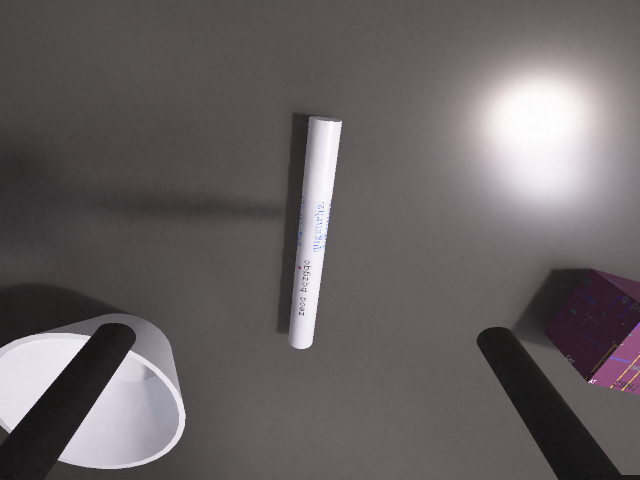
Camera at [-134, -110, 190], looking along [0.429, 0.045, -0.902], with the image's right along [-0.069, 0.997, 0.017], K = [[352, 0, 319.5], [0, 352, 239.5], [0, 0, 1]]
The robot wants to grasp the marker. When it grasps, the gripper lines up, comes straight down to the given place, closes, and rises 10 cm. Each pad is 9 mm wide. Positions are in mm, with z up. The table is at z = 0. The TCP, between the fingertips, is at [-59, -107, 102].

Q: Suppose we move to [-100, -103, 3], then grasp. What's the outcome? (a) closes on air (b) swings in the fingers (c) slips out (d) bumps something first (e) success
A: e

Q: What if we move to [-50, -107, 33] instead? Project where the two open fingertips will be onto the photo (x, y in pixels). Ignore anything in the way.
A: [202, 255] and [414, 258]

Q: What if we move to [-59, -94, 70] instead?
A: [207, 278] and [473, 282]

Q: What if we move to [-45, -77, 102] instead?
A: [236, 370] and [550, 373]

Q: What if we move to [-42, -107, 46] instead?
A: [195, 283] and [418, 286]

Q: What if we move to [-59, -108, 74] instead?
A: [168, 285] and [445, 288]
